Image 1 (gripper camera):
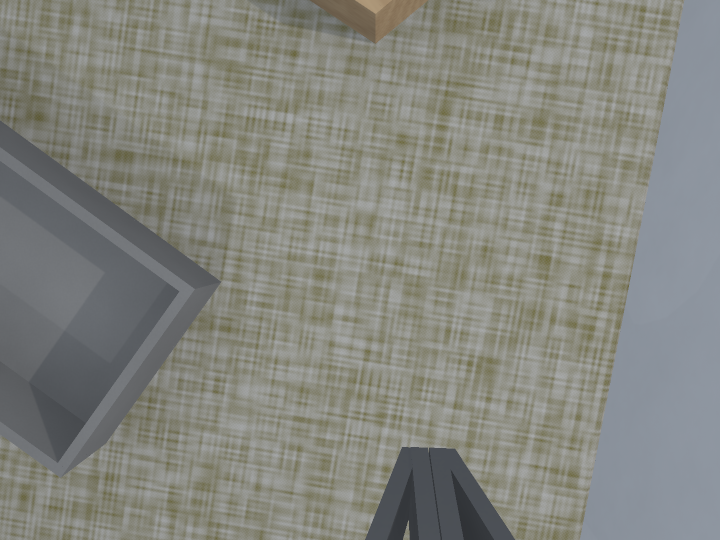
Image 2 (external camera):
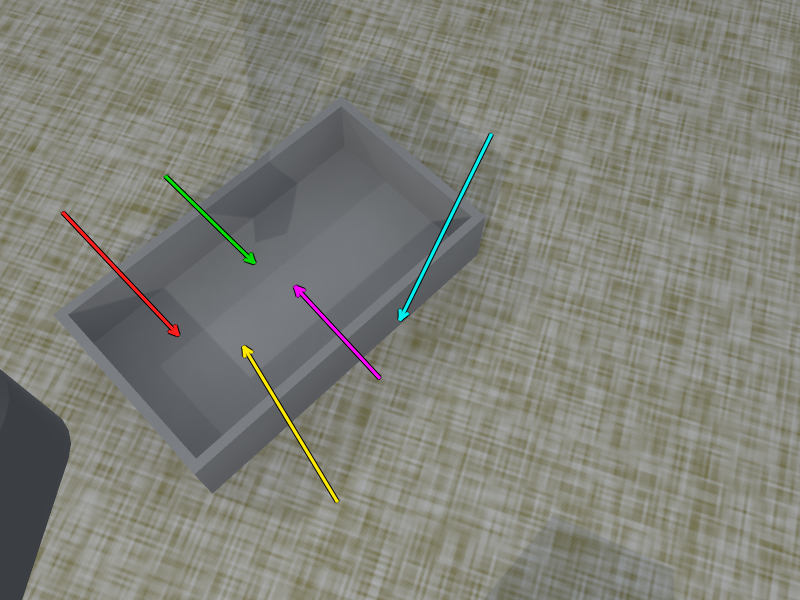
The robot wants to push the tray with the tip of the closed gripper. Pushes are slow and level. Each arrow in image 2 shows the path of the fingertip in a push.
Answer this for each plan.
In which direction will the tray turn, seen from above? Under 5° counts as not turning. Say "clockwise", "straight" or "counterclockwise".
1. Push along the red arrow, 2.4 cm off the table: counterclockwise
